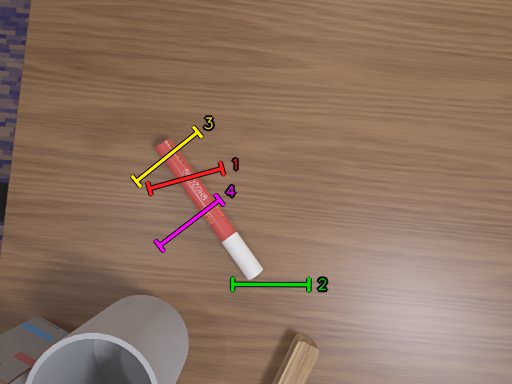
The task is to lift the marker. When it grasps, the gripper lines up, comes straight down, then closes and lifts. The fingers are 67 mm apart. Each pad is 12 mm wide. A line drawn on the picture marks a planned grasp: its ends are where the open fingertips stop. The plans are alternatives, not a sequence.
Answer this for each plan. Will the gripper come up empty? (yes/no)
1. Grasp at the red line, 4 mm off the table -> no
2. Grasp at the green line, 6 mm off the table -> yes
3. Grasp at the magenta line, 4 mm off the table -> no
